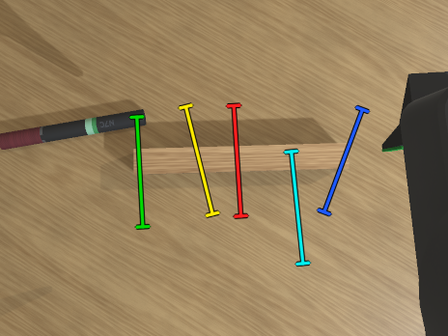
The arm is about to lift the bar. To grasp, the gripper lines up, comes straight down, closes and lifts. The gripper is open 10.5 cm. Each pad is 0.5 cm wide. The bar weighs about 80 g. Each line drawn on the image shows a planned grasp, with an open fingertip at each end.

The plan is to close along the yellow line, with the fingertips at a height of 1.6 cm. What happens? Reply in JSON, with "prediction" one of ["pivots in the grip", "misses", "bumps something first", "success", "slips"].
{"prediction": "success"}
